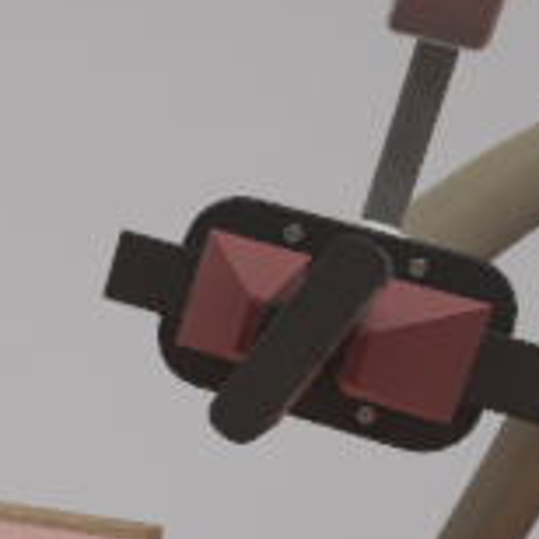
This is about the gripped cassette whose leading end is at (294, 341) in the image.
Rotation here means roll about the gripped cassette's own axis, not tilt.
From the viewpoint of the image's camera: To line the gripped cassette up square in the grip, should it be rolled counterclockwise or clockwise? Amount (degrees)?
Counterclockwise, 20°

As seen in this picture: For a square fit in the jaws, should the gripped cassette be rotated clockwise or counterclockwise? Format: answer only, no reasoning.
Counterclockwise

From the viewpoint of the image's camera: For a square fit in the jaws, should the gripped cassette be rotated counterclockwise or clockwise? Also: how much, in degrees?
Counterclockwise, 20°
